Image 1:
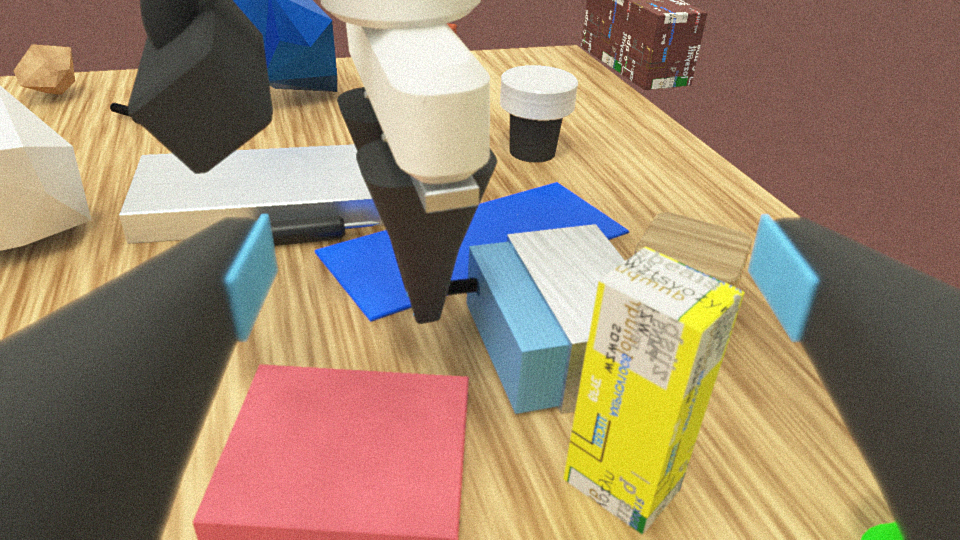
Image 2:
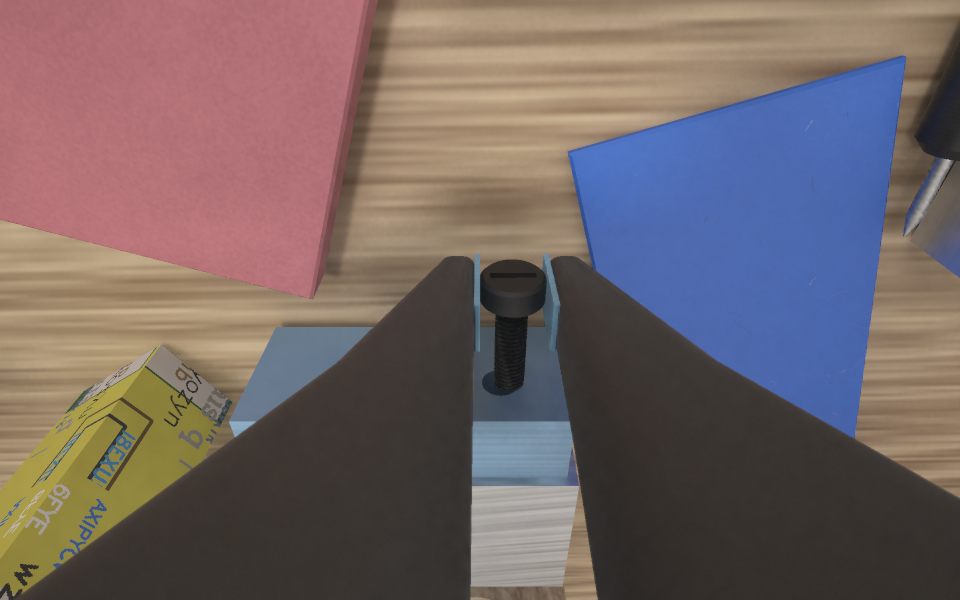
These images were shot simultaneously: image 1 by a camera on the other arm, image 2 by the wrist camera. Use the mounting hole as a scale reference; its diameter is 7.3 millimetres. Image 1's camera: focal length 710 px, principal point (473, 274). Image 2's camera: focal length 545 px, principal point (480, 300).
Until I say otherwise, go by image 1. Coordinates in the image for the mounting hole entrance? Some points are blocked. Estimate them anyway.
(477, 287)

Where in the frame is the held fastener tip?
(475, 284)

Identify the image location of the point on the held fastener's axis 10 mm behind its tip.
(450, 287)

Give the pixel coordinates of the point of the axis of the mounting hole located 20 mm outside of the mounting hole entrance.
(425, 294)

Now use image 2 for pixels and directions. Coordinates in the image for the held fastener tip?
(508, 381)

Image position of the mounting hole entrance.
(500, 382)

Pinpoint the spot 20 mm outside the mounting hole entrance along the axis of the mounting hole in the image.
(502, 298)

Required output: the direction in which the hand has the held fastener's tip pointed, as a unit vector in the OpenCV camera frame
[0.00, 0.81, 0.59]

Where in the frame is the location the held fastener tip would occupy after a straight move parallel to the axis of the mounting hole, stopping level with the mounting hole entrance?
(508, 382)

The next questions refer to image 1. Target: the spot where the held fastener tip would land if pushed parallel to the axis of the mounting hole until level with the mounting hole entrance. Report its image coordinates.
(476, 284)

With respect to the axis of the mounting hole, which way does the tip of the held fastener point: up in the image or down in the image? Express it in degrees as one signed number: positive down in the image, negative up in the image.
0.9

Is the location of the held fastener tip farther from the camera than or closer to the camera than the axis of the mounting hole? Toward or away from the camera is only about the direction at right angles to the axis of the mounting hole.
farther

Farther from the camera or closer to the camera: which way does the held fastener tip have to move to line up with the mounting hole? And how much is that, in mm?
closer, 1.4 mm

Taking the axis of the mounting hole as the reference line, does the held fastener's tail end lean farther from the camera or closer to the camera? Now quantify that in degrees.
closer, 0.8°

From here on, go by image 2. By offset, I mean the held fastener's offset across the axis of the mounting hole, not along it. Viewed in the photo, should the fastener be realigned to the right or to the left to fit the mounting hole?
Left
